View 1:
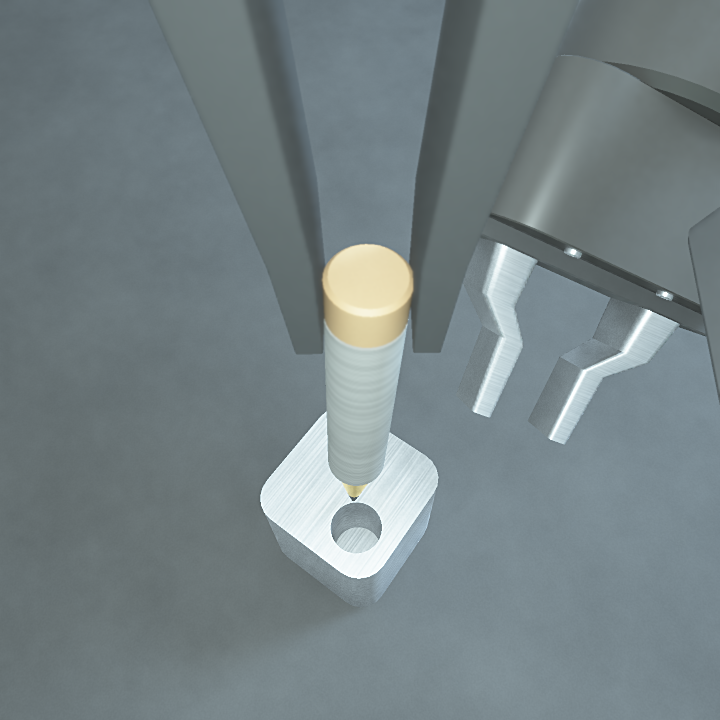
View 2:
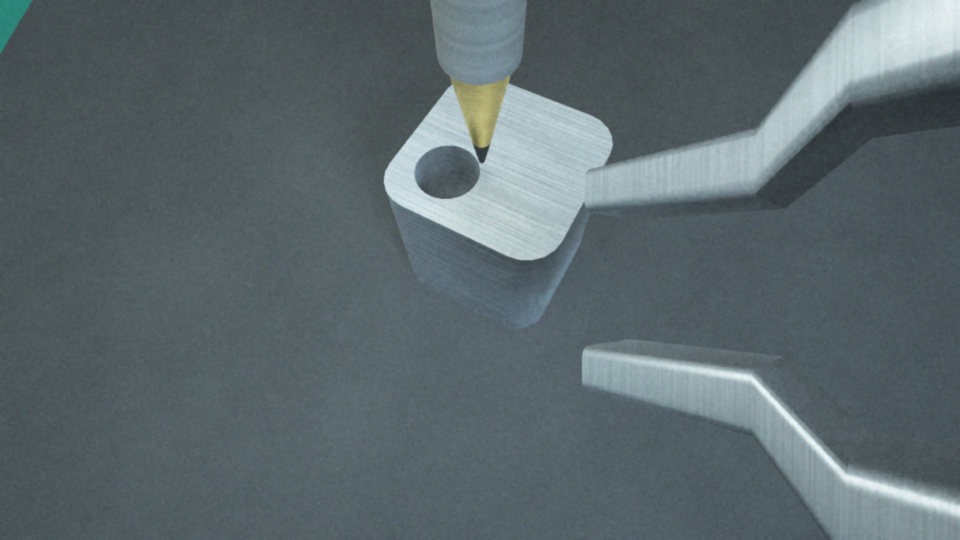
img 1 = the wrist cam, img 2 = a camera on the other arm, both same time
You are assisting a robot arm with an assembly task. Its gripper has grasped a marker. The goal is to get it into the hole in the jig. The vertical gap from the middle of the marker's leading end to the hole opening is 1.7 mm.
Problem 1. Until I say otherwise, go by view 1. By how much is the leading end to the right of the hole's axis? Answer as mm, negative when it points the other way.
-0.2
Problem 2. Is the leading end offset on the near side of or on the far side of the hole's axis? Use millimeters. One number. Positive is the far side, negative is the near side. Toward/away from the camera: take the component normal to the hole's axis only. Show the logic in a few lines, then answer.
View 1: leading end at (353, 498), hole at (356, 527)
View 2: leading end at (481, 160), hole at (447, 171)
Let g be the gap along the axis, d the offset away from view 1's camera, and s the offset to the right in view 1
s ≈ -0.2 mm
In view 1 it looks 10.2 mm out along the axis: 0.28 g + 0.96 d = 10.2
In view 2 it looks 1.7 mm out along the axis: 0.61 g + 0.05 d - 0.79 s = 1.7
Solving: g = 1.7 mm, d = 10.1 mm
Answer: 10.1
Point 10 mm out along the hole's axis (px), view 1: (355, 519)
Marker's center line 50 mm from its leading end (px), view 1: (357, 444)
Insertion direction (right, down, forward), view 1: [0.02, 0.52, 0.86]
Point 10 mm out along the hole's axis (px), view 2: (444, 148)
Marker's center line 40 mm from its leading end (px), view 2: (479, 45)
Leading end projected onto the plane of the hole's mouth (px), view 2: (482, 164)
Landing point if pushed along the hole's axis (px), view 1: (353, 500)
